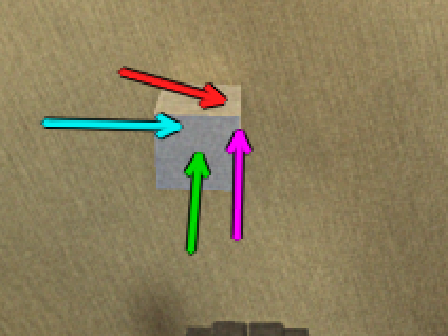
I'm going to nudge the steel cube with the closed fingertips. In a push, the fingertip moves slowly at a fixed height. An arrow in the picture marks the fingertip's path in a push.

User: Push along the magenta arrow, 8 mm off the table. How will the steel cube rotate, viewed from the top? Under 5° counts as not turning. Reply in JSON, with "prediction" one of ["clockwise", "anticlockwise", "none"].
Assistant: {"prediction": "anticlockwise"}
